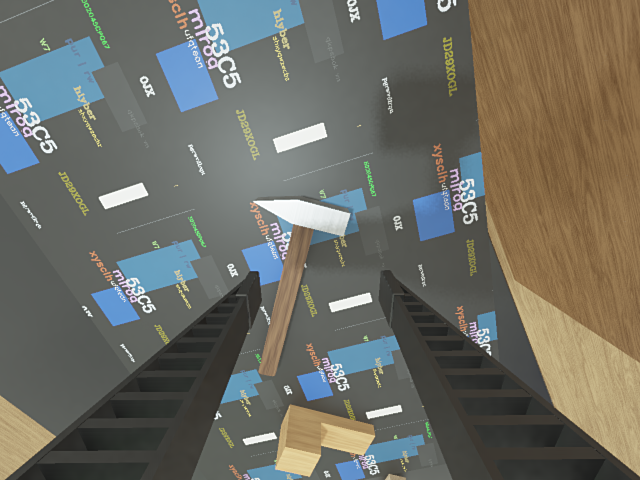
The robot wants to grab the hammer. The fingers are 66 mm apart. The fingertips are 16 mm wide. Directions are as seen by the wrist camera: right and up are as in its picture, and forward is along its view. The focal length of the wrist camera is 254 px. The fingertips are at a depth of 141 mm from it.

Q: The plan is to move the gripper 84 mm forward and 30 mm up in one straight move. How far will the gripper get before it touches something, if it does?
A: All the way

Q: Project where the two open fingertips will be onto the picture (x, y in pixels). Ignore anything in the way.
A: (282, 235) and (356, 235)

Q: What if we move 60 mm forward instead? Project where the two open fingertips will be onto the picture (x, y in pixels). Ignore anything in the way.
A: (278, 272) and (361, 271)

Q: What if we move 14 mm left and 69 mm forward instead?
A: (263, 271) and (342, 270)

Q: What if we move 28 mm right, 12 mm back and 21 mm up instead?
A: (309, 249) and (439, 248)

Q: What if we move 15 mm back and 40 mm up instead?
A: (253, 211) and (386, 211)
